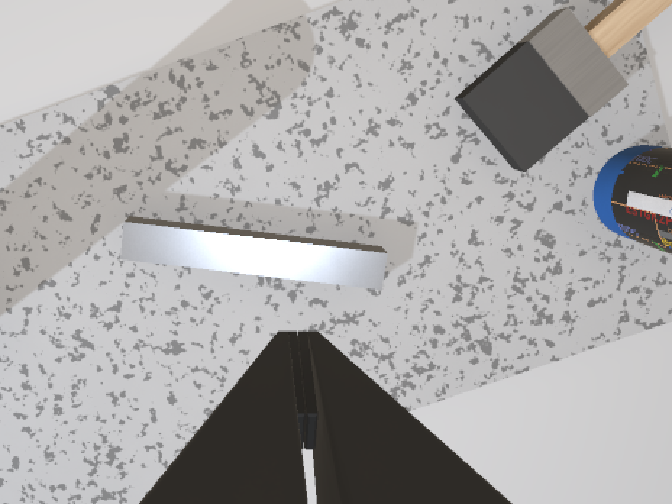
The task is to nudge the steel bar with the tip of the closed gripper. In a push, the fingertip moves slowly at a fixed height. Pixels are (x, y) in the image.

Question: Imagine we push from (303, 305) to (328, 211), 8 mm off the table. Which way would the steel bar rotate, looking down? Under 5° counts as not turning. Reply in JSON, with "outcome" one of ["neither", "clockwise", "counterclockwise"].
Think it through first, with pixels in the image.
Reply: In the image, it goes mostly up.
The center of mass is at (254, 252).
The push's line passes right of the center of mass.
Pushing up, right of the center of mass, turns it counterclockwise.
Answer: {"outcome": "counterclockwise"}
